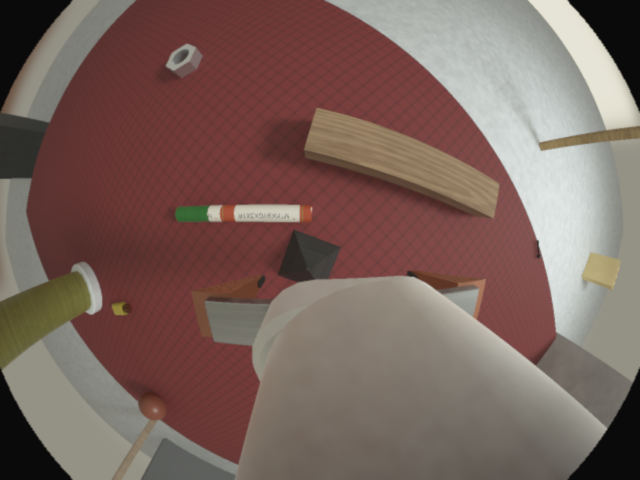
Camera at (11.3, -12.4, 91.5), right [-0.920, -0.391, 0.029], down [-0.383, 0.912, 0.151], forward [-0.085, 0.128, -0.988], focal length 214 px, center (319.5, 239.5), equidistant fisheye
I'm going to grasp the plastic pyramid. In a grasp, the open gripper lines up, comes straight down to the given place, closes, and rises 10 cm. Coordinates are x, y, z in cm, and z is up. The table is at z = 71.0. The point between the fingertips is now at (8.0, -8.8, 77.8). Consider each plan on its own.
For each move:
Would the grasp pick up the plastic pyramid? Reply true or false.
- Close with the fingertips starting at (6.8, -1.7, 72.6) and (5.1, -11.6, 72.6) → false
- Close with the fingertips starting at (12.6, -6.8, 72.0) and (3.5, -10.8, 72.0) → false
